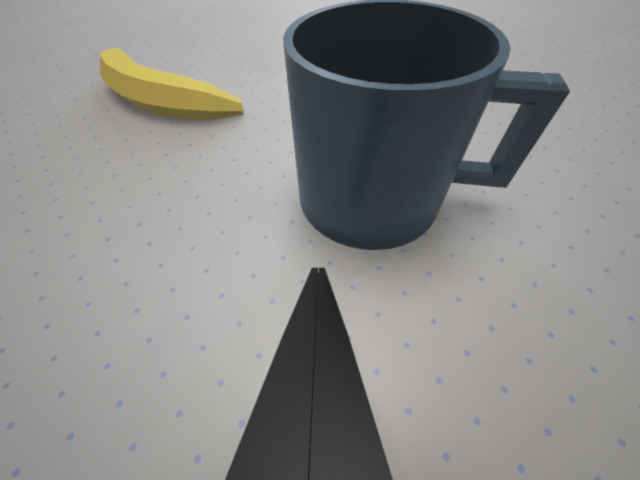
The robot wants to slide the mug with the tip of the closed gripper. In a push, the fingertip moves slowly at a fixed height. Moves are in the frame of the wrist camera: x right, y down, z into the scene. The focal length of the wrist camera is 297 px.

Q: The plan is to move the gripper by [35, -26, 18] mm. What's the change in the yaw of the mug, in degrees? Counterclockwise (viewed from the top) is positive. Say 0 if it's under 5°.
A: 12

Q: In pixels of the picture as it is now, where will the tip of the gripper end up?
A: [386, 225]

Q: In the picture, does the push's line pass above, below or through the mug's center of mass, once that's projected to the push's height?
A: Below it
